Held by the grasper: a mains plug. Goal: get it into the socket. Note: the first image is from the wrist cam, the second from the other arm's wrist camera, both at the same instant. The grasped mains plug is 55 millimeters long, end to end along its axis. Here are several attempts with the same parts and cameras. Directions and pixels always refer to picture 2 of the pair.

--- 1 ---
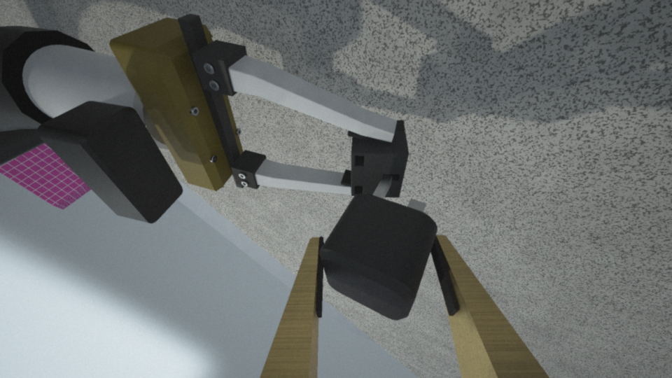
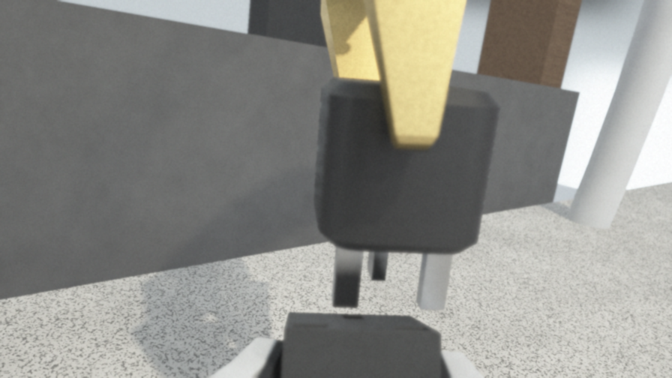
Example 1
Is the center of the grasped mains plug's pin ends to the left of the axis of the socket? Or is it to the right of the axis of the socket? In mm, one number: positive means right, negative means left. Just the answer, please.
6.0
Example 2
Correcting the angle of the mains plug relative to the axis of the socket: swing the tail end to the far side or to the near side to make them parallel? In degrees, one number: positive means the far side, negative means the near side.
23
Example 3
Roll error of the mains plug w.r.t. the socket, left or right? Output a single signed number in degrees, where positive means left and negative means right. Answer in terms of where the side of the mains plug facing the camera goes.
-3
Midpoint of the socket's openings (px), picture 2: (355, 320)
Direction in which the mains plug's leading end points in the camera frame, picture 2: [-0.08, 0.96, 0.26]

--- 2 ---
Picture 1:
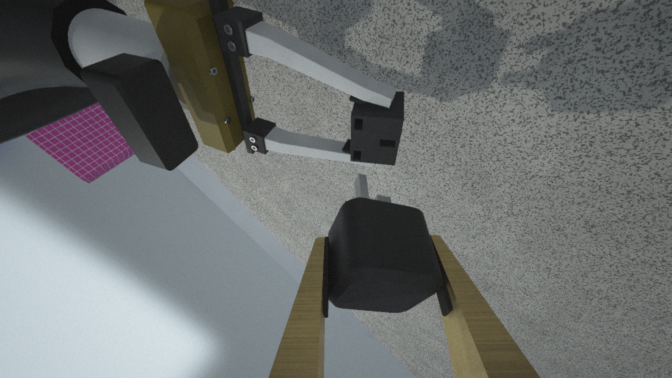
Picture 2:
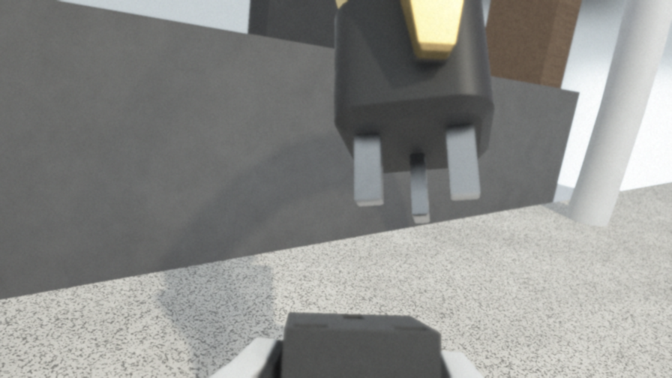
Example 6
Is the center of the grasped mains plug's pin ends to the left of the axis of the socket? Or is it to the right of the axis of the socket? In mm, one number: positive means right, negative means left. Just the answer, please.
14.8
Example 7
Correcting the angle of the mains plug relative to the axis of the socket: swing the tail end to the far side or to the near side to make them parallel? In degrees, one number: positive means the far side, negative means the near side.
-10
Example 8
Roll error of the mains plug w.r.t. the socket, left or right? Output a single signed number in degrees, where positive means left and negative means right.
18
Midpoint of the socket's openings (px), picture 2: (355, 320)
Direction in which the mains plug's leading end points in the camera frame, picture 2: [-0.01, 0.95, -0.33]

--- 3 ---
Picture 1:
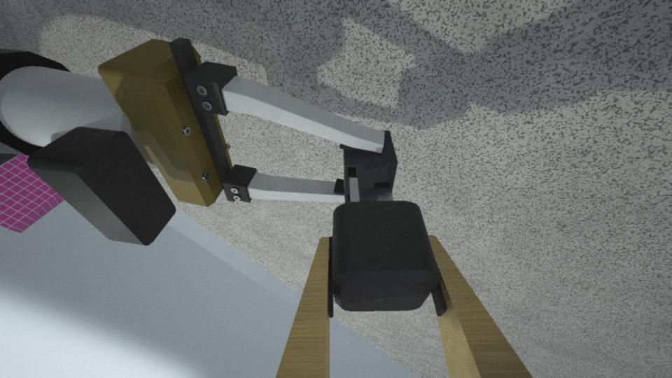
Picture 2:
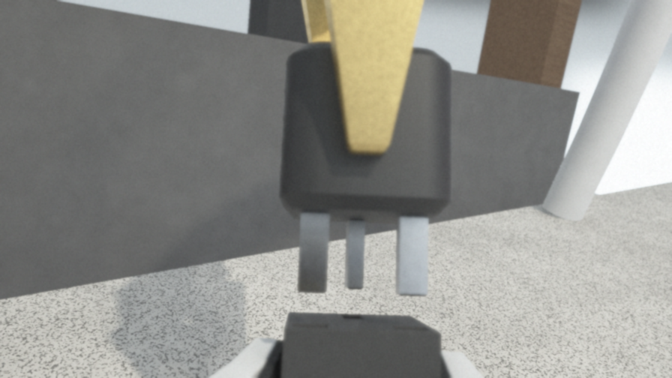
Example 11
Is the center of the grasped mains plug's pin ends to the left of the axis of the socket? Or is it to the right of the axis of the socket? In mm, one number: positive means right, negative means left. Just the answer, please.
0.0
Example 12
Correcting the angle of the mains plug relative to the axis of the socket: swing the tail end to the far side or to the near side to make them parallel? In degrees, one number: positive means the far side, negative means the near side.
0
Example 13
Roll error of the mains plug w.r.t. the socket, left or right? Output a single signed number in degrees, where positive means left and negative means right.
0
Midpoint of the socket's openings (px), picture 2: (355, 320)
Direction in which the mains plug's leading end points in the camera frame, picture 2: [-0.04, 0.99, -0.14]

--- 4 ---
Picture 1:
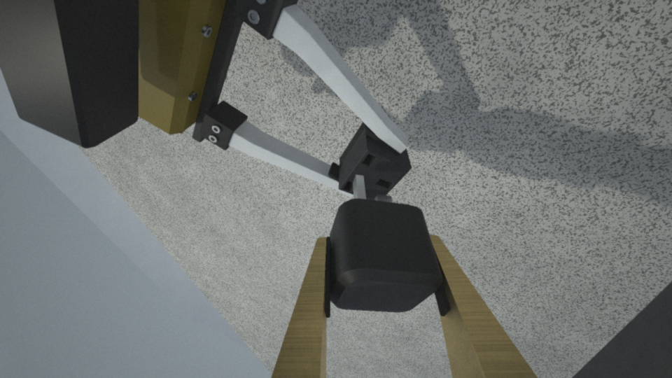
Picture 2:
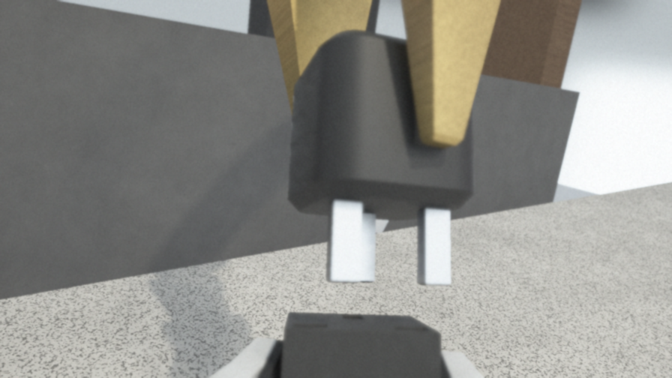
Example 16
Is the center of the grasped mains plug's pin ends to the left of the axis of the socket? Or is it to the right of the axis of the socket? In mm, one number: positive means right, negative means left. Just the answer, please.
3.7
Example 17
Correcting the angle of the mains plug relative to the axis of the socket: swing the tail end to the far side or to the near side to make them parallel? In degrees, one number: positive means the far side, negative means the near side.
-2
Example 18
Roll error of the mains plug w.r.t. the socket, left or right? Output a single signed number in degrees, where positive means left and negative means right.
-15
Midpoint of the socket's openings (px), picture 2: (355, 320)
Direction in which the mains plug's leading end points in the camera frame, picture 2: [-0.04, 0.98, -0.18]
